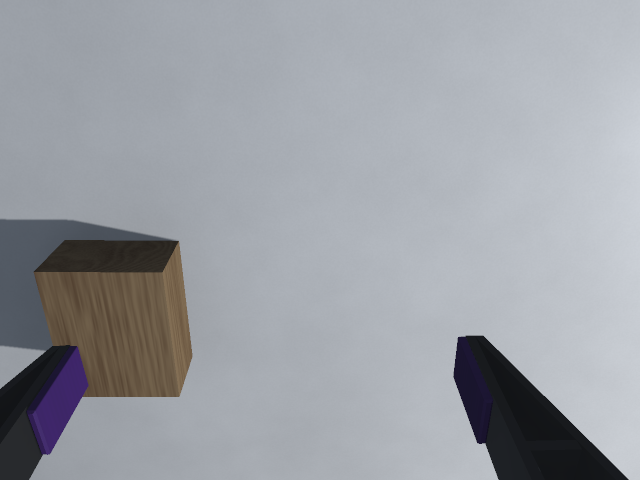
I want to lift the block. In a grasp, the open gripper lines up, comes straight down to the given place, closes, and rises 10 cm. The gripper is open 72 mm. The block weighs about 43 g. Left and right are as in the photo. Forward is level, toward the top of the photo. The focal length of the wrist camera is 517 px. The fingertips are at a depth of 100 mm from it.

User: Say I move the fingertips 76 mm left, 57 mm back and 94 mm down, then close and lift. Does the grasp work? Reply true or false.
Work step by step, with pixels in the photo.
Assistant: Open fingertips: [16, 326] and [194, 322]
Their height above the table: 17 mm
Way in: clear.
The fingers overlap it by 9 mm from their tips.
Width at the pads: 46 mm
Once gripped, the pads press on it head-on.
Weight: about 43 g
Center of mass: [122, 319], 1 mm horizontally from the middle of where it's gripped
The pads can hold that.
Answer: true

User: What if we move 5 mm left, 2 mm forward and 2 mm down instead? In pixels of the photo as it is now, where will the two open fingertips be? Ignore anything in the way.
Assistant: [60, 352] and [428, 343]

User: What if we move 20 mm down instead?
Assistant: [118, 307] and [432, 300]
